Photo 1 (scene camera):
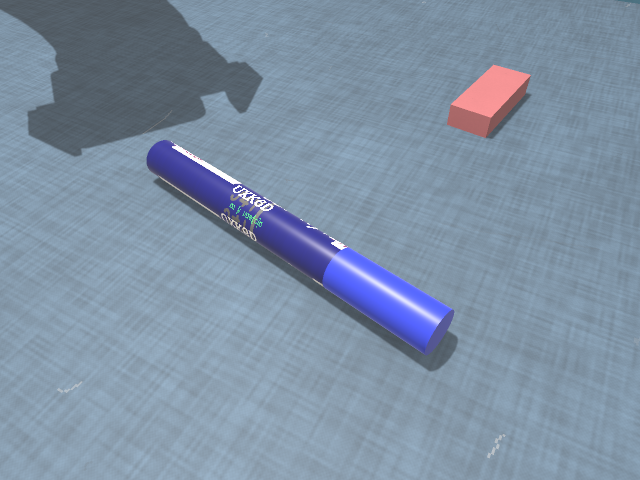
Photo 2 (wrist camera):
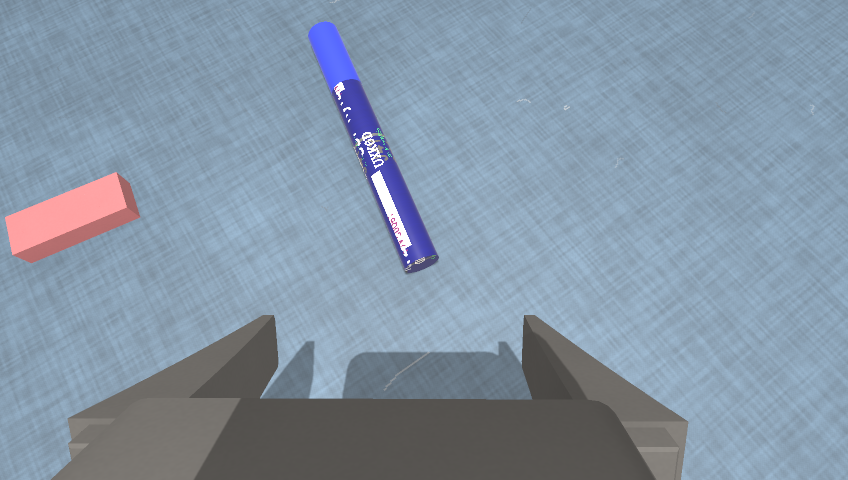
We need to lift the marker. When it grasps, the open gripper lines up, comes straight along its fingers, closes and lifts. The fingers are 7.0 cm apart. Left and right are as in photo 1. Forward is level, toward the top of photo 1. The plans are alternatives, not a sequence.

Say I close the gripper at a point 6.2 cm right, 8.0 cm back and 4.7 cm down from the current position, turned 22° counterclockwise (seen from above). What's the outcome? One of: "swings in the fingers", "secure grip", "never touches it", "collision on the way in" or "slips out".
never touches it

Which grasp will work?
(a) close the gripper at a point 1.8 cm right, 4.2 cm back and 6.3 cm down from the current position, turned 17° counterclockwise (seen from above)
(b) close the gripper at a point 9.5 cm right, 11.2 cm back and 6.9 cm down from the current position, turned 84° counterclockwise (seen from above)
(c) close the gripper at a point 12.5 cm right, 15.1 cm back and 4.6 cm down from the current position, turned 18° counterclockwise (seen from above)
(a)

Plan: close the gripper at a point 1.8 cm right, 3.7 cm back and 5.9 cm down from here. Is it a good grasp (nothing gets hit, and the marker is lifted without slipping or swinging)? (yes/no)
no

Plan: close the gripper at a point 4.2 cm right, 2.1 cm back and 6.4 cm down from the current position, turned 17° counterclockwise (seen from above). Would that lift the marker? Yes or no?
No

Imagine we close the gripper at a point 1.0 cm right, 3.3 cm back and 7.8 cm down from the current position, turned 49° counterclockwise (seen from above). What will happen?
A finger hits the table on the way in.

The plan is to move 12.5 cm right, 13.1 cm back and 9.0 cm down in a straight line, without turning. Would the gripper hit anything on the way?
Yes.
